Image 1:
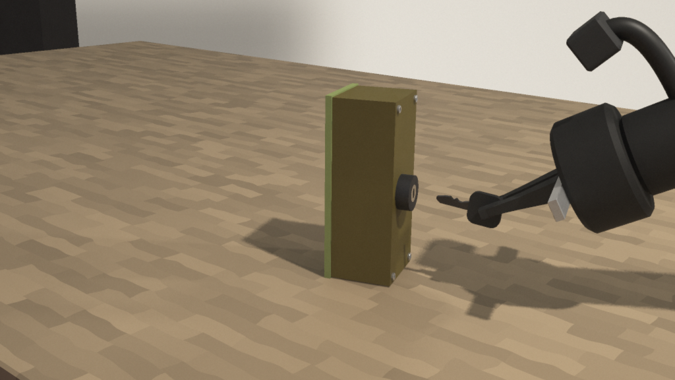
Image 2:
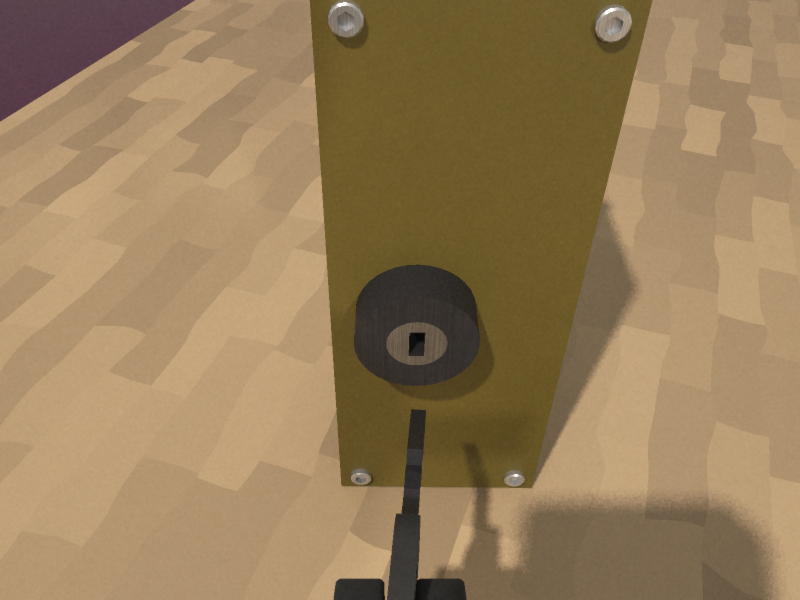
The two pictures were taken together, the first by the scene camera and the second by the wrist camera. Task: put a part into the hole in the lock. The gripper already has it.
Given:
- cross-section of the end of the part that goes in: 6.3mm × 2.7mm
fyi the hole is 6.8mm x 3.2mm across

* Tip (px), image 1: (437, 197)
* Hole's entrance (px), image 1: (413, 193)
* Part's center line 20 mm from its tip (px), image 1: (464, 204)
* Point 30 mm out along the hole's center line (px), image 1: (455, 198)
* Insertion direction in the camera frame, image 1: [-0.93, -0.12, 0.34]
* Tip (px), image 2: (418, 412)
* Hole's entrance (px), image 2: (416, 344)
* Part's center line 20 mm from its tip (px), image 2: (410, 514)
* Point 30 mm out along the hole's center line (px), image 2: (419, 469)
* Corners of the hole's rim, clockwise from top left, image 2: (409, 332), (425, 332), (424, 355), (408, 355)
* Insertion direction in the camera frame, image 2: [0.00, -0.67, 0.74]
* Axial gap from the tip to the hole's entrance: 17.0 mm
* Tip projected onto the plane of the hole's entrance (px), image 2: (416, 346)
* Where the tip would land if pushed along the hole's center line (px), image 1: (413, 194)
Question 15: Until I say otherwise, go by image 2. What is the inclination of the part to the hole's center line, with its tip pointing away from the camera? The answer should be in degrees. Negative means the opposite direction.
-6
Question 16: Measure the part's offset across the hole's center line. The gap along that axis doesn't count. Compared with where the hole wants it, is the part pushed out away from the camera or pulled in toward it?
Pushed out
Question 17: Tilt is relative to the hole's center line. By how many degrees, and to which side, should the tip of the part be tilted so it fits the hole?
5° to the left
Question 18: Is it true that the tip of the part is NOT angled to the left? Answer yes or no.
yes
